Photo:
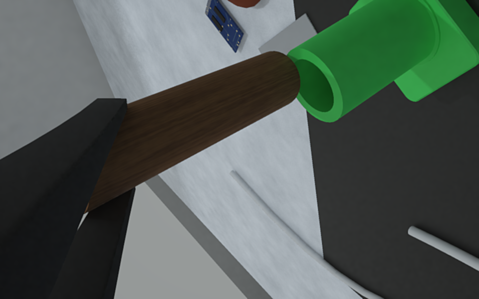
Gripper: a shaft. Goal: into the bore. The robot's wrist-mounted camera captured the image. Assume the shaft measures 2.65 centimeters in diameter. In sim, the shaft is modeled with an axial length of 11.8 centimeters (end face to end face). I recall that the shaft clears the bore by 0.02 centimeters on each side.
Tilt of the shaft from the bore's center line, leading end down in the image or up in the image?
Down

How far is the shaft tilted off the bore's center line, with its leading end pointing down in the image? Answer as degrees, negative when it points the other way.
+3.8

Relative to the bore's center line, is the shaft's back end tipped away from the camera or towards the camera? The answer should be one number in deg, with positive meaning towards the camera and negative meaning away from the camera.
+26.7

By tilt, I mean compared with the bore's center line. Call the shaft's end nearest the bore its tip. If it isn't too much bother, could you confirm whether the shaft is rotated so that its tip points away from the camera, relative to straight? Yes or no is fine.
Yes

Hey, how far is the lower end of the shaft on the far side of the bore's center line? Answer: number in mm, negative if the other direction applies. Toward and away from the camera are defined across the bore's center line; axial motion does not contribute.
+14

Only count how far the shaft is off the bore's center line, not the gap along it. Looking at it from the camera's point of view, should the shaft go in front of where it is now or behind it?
front

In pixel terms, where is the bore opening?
(312, 86)

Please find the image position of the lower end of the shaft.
(275, 79)

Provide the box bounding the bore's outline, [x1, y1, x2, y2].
[292, 59, 333, 112]

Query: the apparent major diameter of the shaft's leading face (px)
57 px

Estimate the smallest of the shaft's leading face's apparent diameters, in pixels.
46 px

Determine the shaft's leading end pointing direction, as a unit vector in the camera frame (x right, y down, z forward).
[0.60, -0.35, 0.72]

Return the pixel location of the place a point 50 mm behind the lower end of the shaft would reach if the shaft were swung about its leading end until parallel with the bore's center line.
(188, 133)

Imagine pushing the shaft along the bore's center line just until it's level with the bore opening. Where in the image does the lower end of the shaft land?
(285, 72)

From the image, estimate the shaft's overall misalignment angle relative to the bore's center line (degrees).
26.9°
